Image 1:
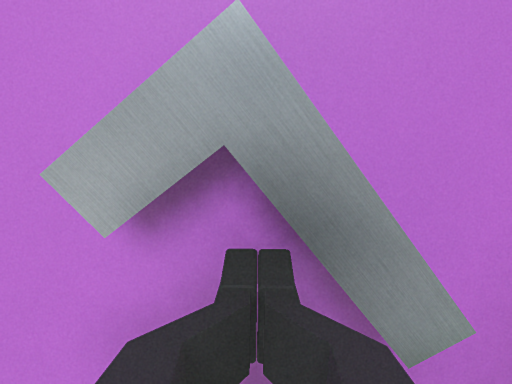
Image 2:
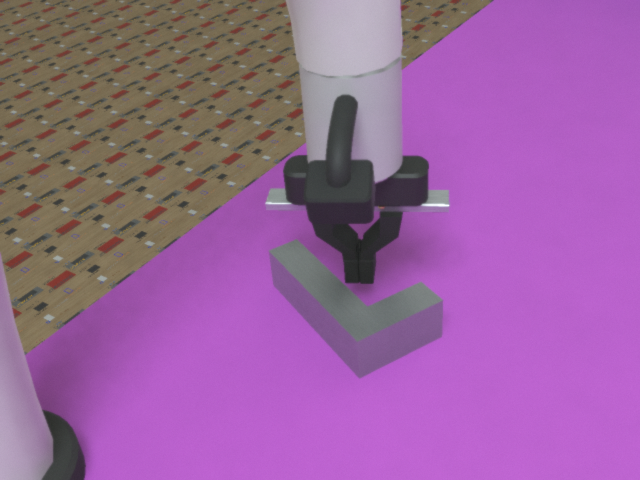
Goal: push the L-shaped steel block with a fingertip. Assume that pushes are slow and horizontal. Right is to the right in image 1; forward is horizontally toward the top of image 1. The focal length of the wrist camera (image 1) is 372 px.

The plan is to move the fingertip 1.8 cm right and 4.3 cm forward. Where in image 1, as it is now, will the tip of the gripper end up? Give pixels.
(321, 156)

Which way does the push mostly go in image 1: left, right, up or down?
up

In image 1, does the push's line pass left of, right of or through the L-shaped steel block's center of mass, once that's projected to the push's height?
Right of it

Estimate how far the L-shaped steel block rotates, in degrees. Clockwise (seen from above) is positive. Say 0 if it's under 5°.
-33

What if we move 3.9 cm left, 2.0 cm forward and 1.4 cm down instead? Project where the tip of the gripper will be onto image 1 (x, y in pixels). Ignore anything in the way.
(145, 211)

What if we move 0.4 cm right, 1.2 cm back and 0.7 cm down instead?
(268, 299)

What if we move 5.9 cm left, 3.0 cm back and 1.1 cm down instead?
(106, 332)
